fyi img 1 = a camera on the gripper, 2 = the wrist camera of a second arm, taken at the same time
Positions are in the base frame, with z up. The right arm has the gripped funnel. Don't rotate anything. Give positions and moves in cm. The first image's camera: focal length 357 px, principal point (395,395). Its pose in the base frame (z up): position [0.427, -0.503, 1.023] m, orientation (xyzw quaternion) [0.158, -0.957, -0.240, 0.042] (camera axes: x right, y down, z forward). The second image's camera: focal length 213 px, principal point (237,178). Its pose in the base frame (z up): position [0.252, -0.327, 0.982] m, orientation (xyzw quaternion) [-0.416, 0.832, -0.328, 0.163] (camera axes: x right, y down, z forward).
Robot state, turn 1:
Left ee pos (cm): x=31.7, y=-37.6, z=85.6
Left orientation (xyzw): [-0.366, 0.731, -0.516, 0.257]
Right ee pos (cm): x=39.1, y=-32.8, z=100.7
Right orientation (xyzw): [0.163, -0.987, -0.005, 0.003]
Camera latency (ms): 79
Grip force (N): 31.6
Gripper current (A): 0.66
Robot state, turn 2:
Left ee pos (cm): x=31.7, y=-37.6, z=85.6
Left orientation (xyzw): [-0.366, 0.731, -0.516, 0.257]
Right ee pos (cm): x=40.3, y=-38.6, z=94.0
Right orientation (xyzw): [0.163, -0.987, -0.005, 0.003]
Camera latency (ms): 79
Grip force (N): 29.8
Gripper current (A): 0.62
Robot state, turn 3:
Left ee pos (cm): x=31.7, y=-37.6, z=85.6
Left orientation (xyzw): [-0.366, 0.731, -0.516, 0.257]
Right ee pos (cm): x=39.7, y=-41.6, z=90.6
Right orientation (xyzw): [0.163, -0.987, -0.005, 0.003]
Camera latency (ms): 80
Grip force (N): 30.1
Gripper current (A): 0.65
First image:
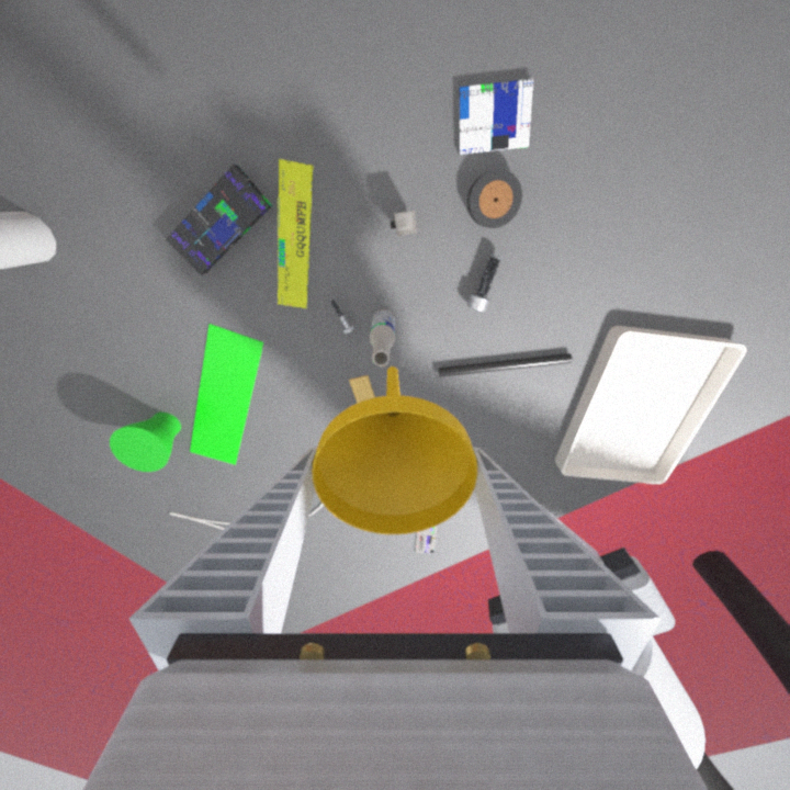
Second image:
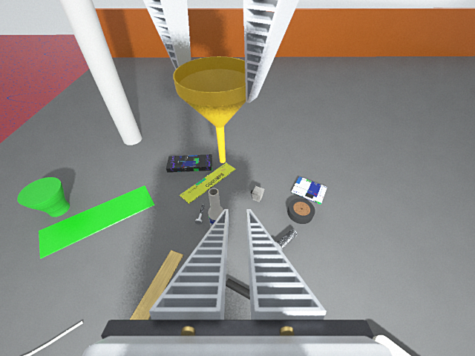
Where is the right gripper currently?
x=39.7, y=-41.6, z=90.6
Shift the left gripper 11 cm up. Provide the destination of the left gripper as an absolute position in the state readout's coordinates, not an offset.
x=31.7, y=-37.6, z=96.6
